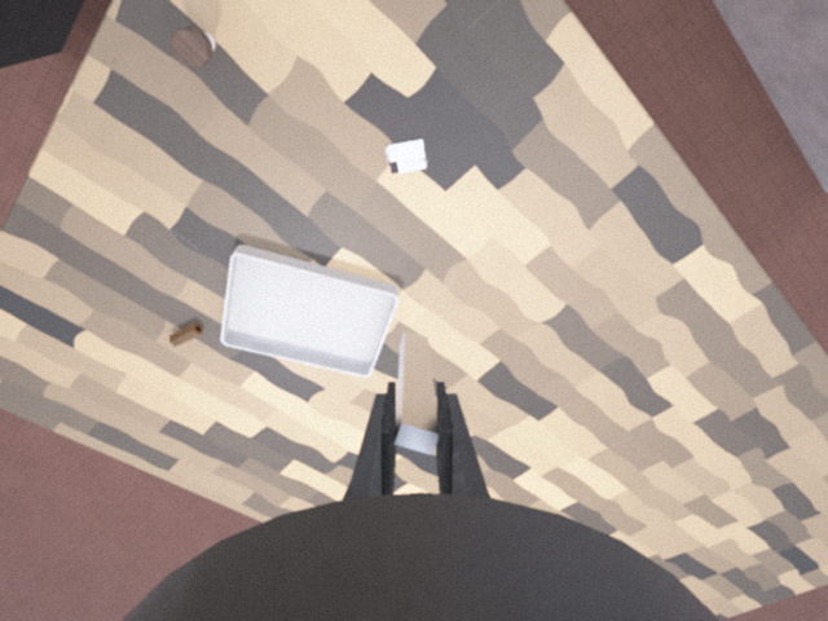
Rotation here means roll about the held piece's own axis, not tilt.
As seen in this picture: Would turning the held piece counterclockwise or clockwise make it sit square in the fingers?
Counterclockwise
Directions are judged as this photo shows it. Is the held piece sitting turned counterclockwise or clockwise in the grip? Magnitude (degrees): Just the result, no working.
Clockwise, 18 deg
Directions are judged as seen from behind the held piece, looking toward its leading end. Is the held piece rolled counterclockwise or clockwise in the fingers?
Clockwise
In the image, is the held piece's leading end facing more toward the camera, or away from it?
Away
